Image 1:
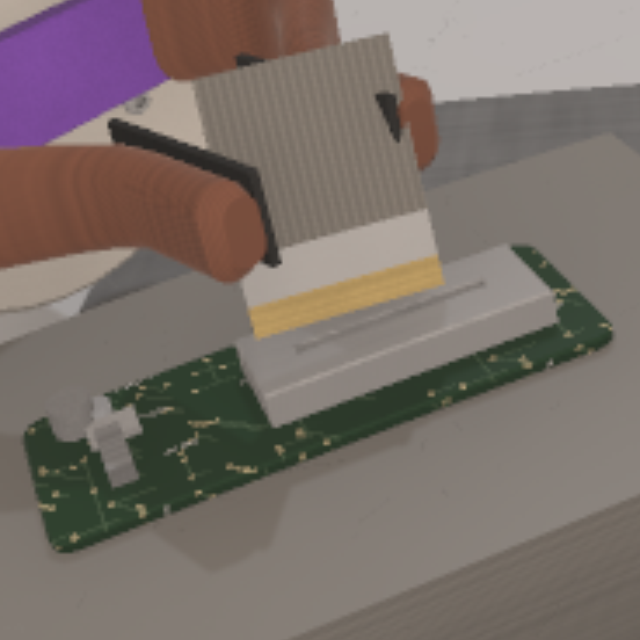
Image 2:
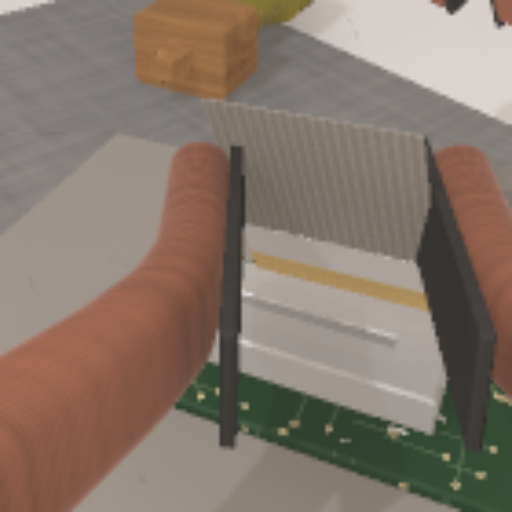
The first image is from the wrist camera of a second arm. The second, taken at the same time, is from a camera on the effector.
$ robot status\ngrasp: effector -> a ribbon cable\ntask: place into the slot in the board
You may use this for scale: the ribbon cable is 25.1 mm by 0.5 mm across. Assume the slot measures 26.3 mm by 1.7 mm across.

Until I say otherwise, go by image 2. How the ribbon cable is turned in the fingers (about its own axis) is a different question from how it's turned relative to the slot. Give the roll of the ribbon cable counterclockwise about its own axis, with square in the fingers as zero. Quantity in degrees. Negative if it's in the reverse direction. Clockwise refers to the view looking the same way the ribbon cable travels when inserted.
-21.8
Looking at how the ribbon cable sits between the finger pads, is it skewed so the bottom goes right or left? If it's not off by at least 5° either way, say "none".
Right
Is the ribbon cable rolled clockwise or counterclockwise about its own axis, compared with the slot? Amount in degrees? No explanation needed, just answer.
Clockwise, 1.1°
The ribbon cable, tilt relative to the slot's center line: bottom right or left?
Right
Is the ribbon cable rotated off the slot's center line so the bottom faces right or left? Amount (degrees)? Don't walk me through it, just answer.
Right, 9.3°
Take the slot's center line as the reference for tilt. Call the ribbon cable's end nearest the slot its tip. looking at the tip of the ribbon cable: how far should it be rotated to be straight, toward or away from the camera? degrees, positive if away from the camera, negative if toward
-18.8°
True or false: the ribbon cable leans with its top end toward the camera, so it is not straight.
True
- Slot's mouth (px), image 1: (391, 314)
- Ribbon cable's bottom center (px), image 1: (351, 311)
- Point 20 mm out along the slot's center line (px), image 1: (363, 178)
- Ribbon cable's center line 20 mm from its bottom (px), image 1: (314, 156)
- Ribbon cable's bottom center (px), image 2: (344, 288)
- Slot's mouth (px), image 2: (297, 313)
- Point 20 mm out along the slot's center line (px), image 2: (300, 182)
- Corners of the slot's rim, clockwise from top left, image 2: (209, 282), (396, 337), (393, 346), (204, 290)
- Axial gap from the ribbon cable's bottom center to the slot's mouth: 4.0 mm
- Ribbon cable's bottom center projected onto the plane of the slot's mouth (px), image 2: (343, 313)
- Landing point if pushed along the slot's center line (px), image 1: (357, 337)
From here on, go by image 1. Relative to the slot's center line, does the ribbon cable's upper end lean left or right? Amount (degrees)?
Left, 1.1°
